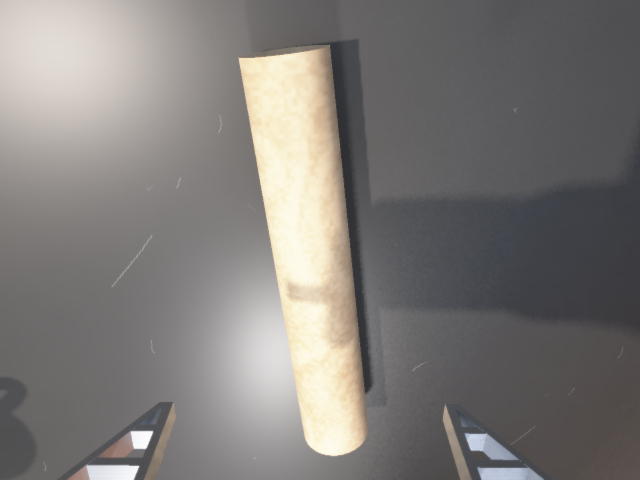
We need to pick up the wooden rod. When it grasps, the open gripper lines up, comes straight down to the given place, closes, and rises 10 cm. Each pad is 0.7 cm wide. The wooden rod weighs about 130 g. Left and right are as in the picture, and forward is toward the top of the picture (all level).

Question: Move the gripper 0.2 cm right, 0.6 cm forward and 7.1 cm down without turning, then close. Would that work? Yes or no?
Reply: No
